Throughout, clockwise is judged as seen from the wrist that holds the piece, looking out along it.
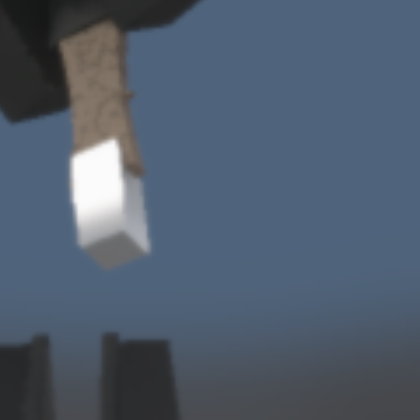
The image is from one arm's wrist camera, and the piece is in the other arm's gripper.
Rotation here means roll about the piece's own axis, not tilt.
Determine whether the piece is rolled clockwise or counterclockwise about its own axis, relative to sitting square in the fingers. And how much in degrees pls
17° counterclockwise
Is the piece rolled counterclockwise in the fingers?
yes
